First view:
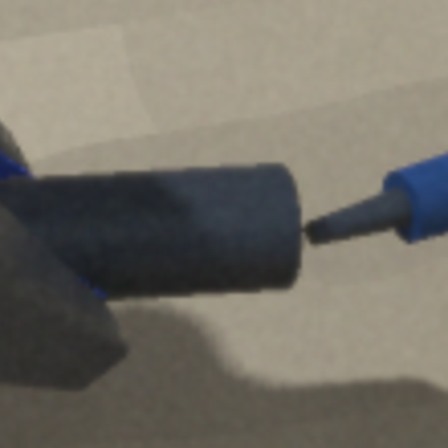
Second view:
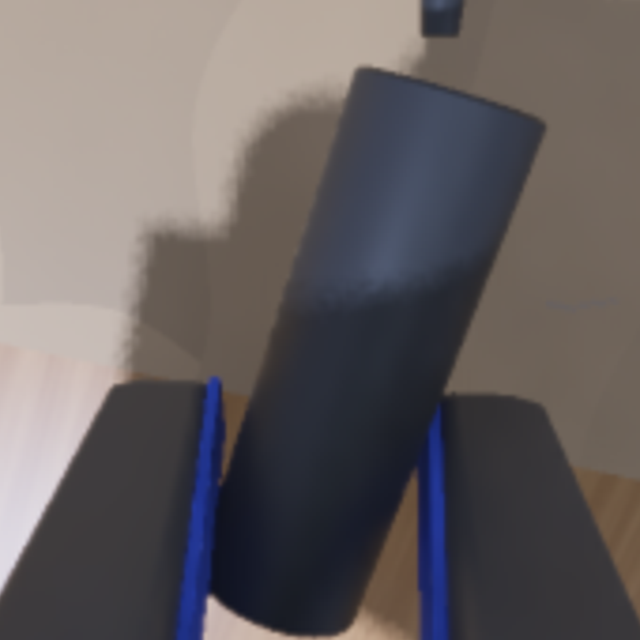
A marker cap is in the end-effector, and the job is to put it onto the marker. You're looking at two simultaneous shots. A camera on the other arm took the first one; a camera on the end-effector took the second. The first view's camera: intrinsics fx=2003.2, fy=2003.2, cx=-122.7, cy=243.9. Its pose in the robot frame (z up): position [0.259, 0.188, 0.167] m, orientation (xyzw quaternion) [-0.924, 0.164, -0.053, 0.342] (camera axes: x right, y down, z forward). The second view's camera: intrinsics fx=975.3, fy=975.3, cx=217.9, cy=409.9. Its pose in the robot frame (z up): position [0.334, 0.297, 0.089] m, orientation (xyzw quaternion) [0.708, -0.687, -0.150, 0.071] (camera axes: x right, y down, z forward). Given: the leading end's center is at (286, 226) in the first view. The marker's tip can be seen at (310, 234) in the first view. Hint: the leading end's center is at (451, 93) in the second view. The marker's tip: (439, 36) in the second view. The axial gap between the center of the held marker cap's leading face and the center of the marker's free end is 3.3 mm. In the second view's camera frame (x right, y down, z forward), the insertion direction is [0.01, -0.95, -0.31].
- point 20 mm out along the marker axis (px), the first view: (116, 292)
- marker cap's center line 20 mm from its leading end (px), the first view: (72, 238)
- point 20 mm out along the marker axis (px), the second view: (415, 350)
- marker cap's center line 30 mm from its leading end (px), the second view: (297, 529)
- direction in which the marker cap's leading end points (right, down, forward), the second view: [0.28, -0.91, -0.32]
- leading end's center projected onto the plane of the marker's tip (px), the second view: (456, 33)
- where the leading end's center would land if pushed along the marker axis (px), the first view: (319, 216)
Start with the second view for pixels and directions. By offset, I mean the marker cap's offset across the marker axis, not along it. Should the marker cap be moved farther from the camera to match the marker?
Yes
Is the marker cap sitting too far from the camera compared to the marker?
No
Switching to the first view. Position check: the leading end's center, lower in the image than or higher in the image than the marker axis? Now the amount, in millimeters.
higher, 1 mm
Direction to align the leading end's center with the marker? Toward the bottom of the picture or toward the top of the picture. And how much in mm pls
down, 1 mm
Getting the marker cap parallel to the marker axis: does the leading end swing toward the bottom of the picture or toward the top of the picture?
up
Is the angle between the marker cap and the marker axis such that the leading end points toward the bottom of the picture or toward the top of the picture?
down
